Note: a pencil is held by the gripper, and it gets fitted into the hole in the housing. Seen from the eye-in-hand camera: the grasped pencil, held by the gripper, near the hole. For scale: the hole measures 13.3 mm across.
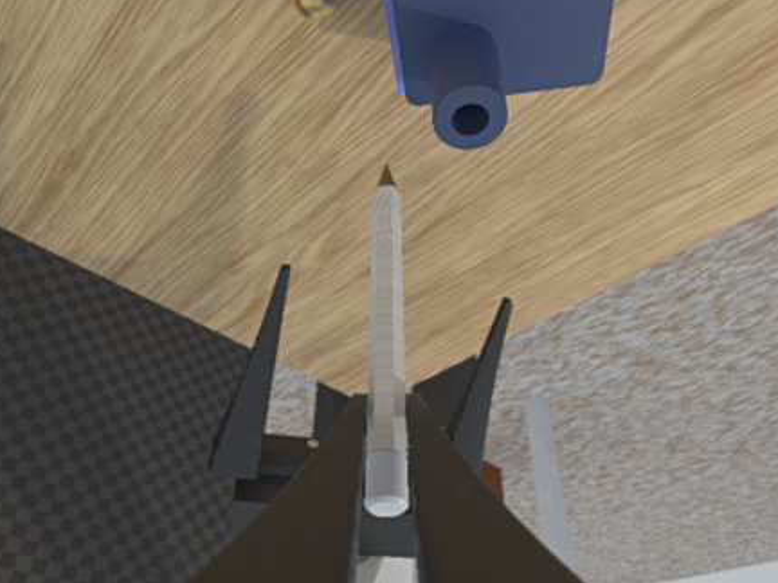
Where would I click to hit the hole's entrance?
(470, 120)
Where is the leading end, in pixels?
(386, 164)
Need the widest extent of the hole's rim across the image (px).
39 px
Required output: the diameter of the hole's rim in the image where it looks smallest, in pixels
32 px
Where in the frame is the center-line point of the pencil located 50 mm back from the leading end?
(386, 262)
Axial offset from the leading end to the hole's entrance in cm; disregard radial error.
1.06 cm
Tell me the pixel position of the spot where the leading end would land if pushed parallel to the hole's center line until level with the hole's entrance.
(386, 145)
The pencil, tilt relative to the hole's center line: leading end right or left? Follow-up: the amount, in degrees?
Left, 1.0°
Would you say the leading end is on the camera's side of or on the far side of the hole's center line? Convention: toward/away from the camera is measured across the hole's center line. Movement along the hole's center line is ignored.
Far side
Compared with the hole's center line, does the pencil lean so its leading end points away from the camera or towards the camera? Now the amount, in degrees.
Away, 4.2°
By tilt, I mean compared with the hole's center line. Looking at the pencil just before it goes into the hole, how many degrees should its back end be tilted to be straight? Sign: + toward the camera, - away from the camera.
-4.2°
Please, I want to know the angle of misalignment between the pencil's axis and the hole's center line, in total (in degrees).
4.3°
